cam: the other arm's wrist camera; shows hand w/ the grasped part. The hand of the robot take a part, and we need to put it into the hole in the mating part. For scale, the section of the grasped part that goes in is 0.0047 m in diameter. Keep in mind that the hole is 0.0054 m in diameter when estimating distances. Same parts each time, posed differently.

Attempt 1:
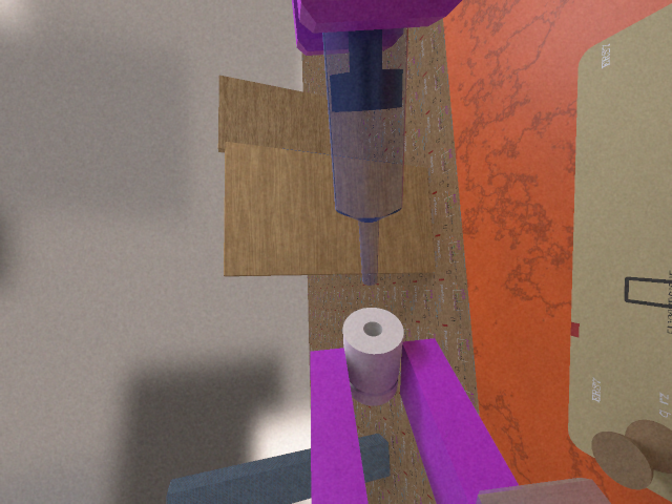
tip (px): (370, 281)
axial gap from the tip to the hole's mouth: 16.9 mm

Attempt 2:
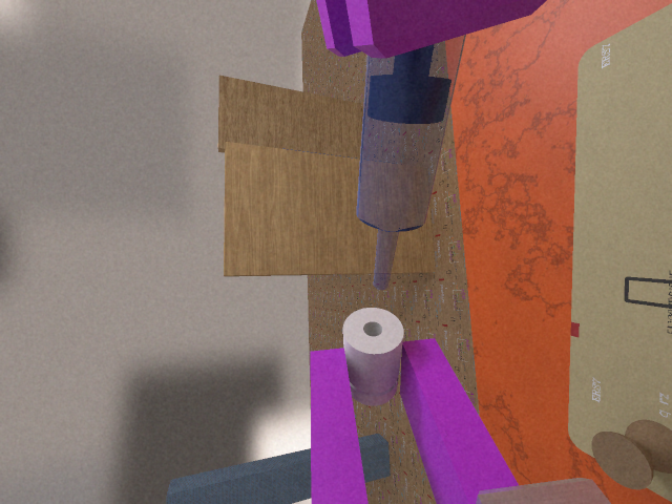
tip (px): (380, 285)
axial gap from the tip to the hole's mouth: 16.1 mm

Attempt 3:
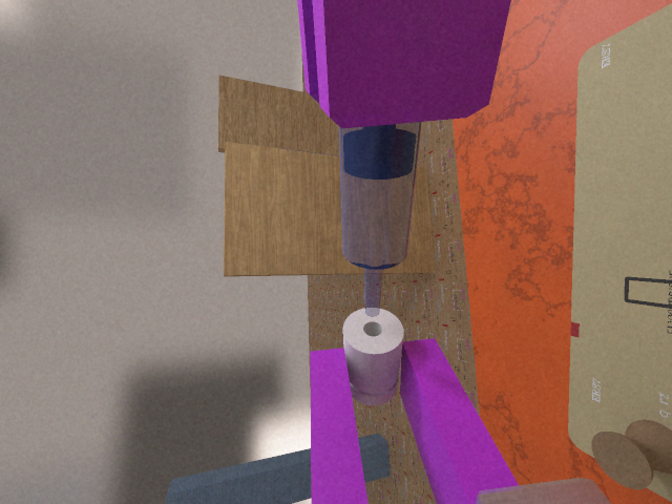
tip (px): (372, 311)
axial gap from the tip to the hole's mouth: 6.8 mm

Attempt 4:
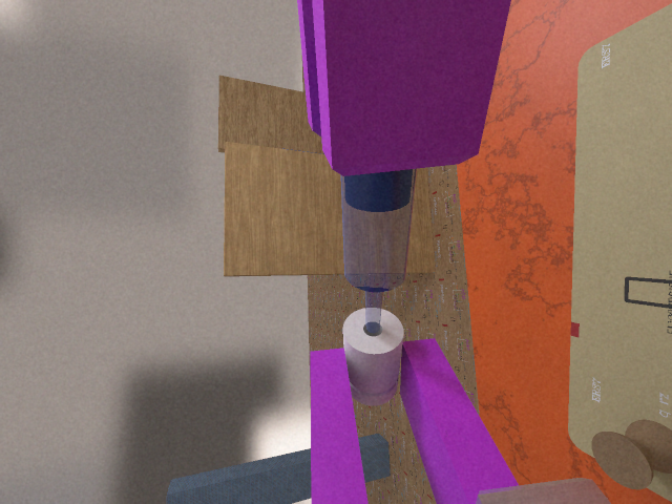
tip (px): (372, 327)
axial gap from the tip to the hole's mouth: 0.4 mm

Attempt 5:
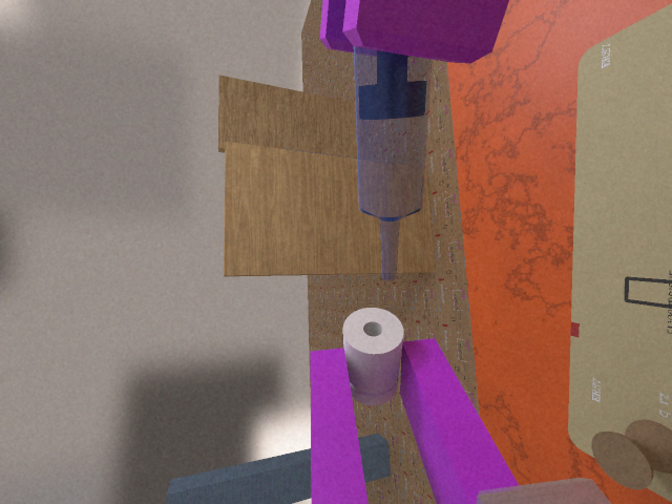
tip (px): (389, 277)
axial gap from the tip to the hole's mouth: 14.6 mm

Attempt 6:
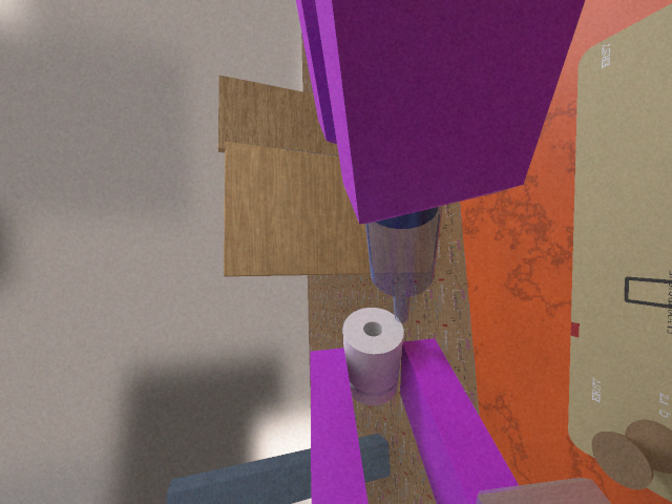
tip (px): (401, 317)
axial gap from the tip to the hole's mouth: 1.7 mm

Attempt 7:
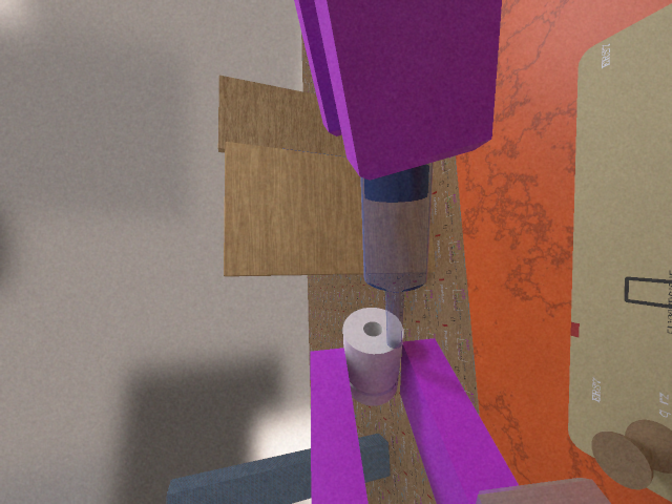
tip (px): (394, 343)
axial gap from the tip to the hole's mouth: 0.5 mm

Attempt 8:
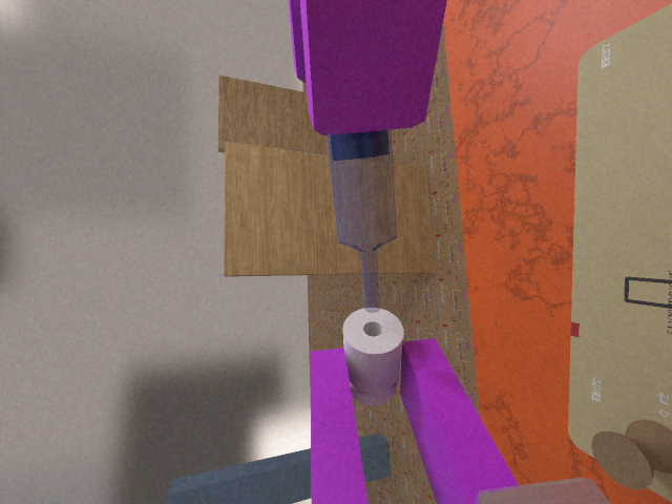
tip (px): (372, 309)
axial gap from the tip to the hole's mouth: 7.3 mm
